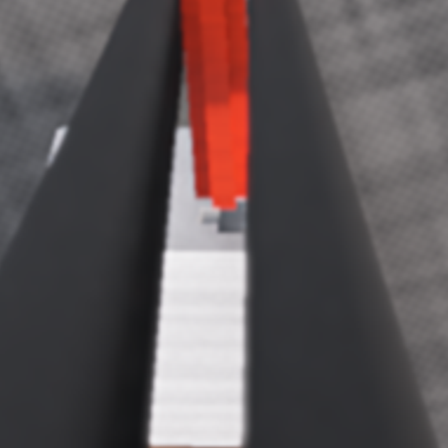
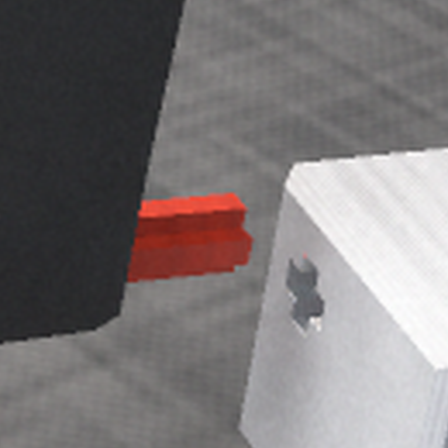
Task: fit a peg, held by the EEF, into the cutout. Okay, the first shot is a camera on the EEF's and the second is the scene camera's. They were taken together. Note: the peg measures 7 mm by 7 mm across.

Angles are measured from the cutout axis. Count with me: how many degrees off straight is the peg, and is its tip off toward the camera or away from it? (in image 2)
3.1 degrees, away from the camera.

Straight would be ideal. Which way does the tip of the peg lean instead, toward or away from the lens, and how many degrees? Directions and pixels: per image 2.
Away from the lens, 3.1°

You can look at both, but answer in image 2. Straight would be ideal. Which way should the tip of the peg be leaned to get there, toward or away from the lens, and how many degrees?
Toward the lens, 3.1°

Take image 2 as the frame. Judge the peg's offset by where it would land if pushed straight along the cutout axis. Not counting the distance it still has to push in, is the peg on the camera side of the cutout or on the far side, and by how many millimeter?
On the camera side, 5 mm.

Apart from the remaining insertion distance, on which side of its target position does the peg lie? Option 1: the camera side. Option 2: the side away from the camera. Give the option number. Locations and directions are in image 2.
1

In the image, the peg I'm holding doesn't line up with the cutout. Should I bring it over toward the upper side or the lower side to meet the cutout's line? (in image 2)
lower
